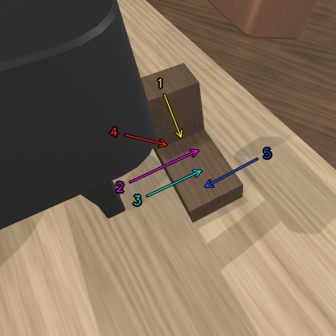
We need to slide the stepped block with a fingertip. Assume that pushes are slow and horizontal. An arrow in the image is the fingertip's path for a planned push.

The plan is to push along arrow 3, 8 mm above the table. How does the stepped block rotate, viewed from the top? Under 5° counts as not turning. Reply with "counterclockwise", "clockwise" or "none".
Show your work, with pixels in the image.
The push goes from [147, 195] to [200, 170].
In the image, it goes mostly right.
The center of mass is at [182, 138]. Projected to the push's height, it's at [184, 150].
The push's line passes below the center of mass.
Pushing right, below the center of mass, turns it counterclockwise.
Answer: counterclockwise
